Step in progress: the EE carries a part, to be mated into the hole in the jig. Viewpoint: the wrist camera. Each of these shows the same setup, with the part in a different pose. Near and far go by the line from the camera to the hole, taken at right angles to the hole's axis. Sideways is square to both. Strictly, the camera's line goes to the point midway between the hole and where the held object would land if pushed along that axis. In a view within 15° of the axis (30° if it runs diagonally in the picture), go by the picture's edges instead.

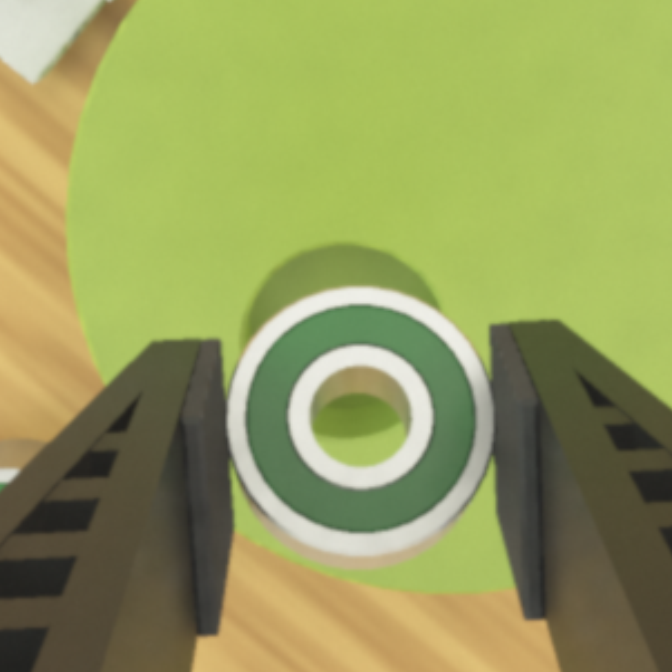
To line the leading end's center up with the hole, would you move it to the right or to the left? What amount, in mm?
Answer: 1 mm left

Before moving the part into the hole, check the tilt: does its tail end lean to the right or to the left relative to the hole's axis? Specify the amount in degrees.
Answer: 1.4 degrees right

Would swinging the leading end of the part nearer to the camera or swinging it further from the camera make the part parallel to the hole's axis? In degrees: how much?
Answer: 31.4 degrees nearer

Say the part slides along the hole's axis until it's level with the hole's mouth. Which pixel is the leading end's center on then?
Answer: (352, 323)

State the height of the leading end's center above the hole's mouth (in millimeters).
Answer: 35

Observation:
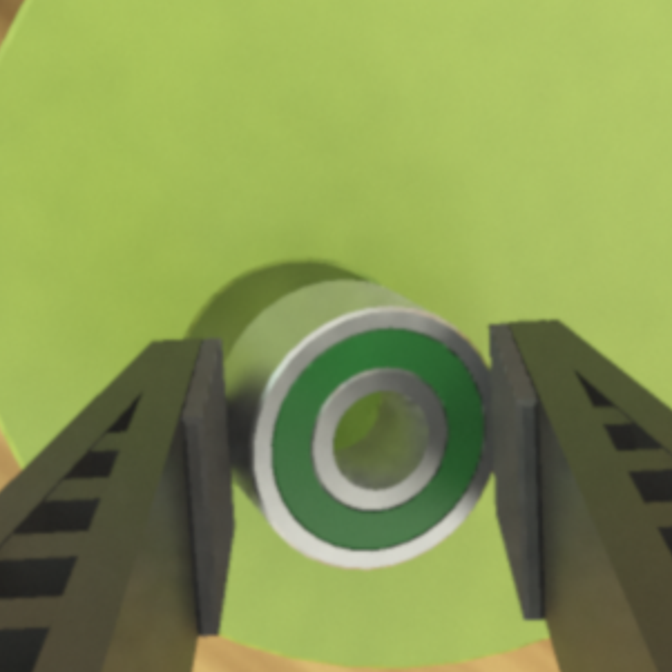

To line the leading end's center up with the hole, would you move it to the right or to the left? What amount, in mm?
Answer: 2 mm left

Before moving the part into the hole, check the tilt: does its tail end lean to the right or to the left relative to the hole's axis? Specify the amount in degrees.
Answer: 10.4 degrees right

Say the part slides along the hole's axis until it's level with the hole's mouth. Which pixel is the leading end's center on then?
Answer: (320, 372)

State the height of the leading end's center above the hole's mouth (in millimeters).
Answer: 9

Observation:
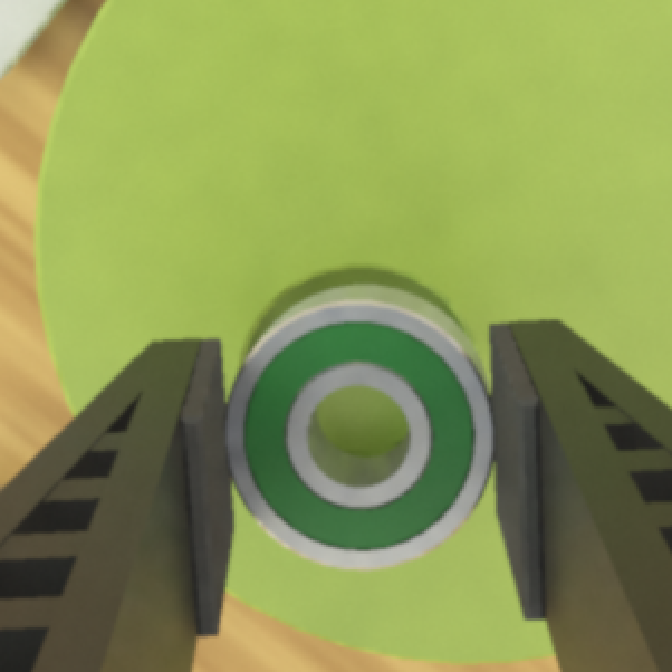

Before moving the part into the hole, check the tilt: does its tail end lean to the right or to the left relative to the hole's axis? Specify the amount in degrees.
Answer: 4.7 degrees left

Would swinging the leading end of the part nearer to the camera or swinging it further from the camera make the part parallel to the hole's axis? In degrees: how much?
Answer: 9.4 degrees nearer

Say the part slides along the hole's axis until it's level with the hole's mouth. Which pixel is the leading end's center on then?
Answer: (358, 363)

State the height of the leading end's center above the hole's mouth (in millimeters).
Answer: 13

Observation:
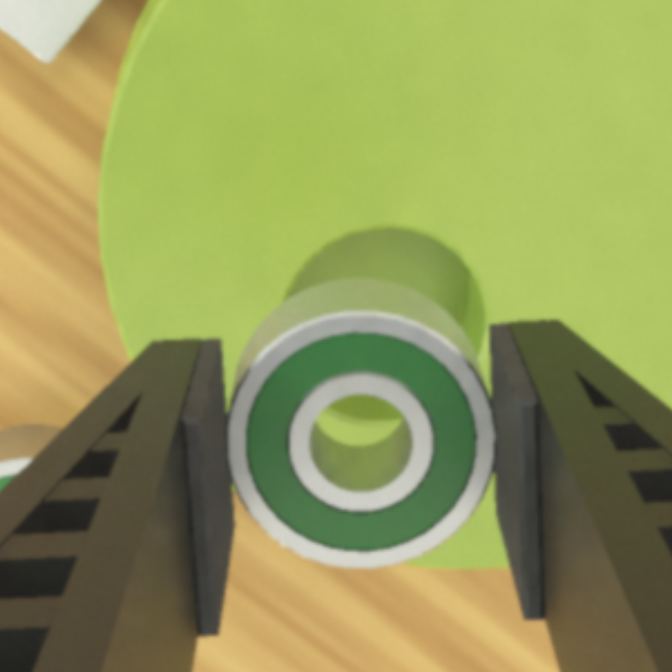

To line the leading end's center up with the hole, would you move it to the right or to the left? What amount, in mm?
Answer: 5 mm right

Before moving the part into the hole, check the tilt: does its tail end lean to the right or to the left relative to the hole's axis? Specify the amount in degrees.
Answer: 4.2 degrees left

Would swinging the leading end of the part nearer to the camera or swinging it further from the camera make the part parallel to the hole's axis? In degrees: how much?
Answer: 5.1 degrees nearer

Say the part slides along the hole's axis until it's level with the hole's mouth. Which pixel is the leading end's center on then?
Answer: (324, 284)

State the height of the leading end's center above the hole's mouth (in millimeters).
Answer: 32

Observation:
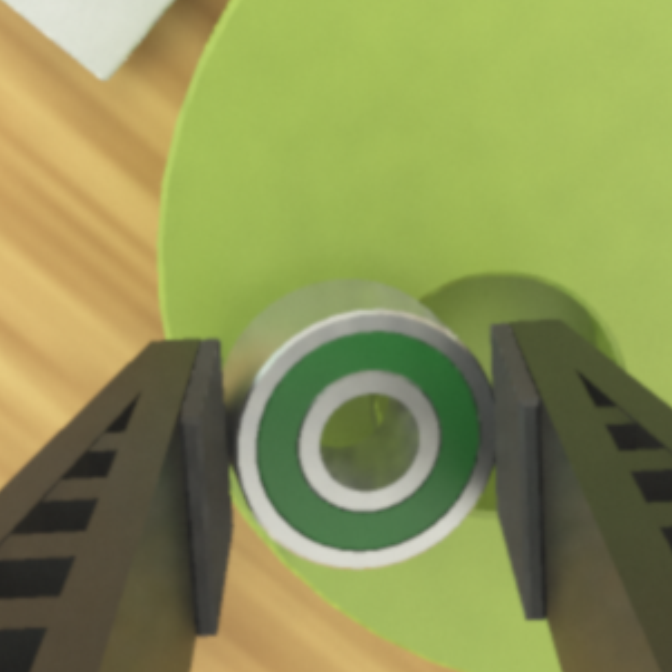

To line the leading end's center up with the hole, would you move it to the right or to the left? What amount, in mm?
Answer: 13 mm right

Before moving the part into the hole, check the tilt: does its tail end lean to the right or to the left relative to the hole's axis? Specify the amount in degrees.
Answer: 9.8 degrees right

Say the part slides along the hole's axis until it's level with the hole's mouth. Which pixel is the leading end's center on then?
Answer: (339, 385)

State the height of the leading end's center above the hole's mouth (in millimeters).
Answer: 4

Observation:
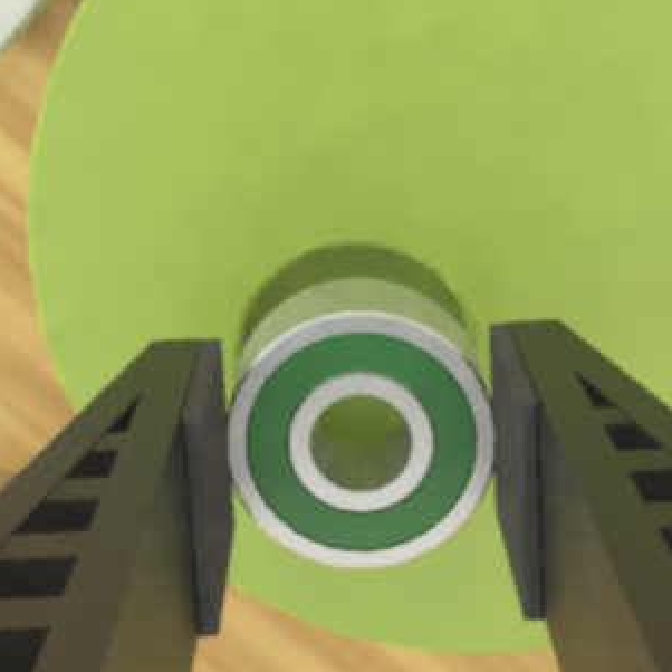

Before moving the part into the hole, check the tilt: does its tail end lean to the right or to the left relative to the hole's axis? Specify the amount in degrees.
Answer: 0.0 degrees

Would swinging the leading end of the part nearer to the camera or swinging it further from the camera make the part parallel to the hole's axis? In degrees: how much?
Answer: 0.1 degrees further

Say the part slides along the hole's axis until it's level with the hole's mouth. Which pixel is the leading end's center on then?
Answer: (356, 363)

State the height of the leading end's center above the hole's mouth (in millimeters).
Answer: 10

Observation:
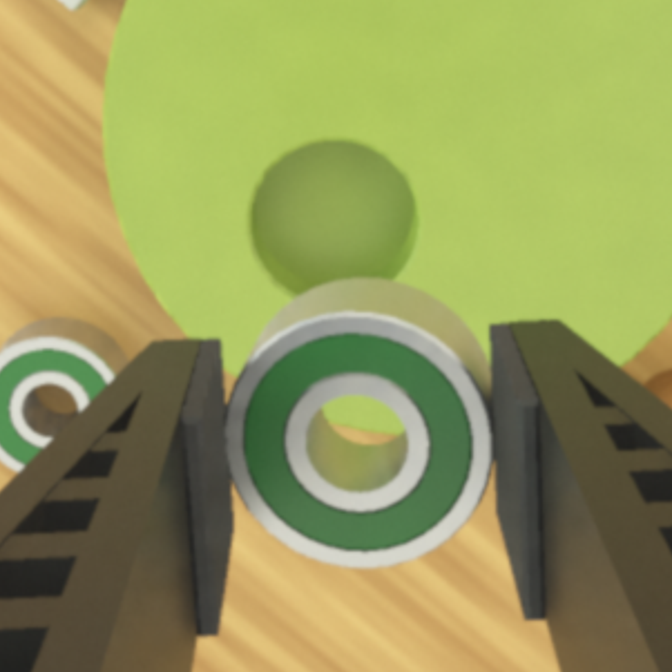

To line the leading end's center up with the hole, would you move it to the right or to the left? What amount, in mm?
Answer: 3 mm left

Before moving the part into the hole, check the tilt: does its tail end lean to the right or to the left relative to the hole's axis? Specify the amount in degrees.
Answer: 6.6 degrees left

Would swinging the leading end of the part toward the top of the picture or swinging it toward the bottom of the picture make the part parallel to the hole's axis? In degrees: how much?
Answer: 0.7 degrees down

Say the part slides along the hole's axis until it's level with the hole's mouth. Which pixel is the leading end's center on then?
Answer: (355, 221)

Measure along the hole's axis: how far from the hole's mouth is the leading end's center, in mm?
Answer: Can't tell exactly when looking along the axis: probably 67 to 88 mm. A look from the side would help.
